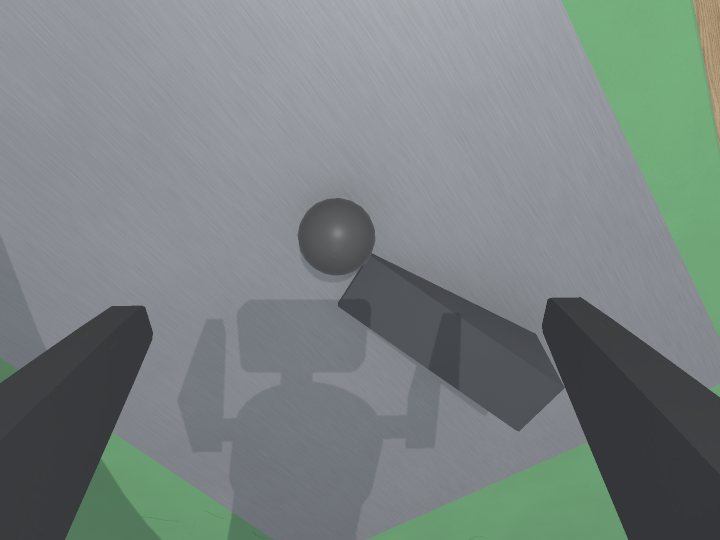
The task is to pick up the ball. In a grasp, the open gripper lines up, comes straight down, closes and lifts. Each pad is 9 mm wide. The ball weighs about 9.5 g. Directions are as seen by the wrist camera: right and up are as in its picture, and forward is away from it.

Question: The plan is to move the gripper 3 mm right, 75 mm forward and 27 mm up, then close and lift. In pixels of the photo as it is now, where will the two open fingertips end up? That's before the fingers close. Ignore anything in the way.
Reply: [241, 231] and [478, 227]

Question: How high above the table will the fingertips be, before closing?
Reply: 16 mm

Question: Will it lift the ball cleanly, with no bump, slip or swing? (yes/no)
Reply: yes
